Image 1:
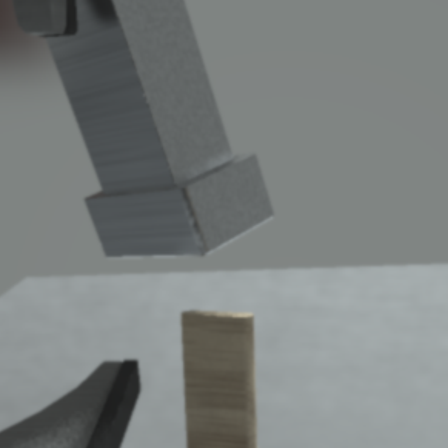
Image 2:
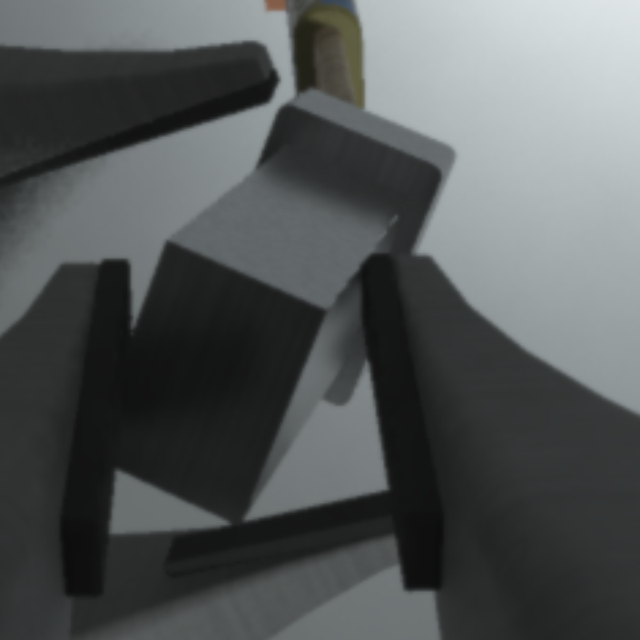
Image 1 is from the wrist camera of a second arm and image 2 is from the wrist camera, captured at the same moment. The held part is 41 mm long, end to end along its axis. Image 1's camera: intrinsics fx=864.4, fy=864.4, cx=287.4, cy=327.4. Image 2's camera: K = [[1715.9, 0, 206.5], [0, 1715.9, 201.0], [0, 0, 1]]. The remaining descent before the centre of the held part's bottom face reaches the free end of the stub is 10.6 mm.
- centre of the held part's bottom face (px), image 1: (188, 237)
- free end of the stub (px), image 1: (216, 313)
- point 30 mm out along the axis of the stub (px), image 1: (208, 89)
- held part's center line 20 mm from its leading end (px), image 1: (138, 91)
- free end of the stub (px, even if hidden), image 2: (353, 211)
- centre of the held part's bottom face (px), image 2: (335, 232)
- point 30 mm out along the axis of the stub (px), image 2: (381, 371)
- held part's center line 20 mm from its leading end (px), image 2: (281, 294)
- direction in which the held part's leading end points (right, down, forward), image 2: [0.26, -0.21, 0.94]
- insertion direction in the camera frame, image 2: [0.01, -0.39, 0.92]
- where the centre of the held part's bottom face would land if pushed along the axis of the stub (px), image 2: (328, 184)
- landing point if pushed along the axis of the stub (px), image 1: (191, 315)

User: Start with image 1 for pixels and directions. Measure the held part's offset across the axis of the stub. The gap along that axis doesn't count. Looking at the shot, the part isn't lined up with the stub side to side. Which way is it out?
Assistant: Left

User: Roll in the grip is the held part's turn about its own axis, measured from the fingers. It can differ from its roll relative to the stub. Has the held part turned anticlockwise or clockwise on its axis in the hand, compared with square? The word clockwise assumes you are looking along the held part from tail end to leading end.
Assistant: clockwise

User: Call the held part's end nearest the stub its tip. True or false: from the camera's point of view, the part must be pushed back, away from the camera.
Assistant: True

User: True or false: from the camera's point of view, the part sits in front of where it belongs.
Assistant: True

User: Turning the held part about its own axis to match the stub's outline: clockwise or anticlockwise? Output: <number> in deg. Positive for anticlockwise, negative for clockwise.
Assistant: 23

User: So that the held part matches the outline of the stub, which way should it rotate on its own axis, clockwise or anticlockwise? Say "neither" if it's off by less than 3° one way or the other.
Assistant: anticlockwise

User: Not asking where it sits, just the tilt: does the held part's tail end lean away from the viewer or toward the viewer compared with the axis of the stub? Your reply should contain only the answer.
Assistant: toward

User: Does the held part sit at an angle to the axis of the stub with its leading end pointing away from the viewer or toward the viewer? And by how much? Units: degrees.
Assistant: away, 8°

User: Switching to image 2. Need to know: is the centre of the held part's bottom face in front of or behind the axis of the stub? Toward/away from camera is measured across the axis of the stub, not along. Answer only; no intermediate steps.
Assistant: in front

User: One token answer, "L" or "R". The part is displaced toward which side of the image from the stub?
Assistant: L

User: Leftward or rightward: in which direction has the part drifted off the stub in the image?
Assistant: Leftward
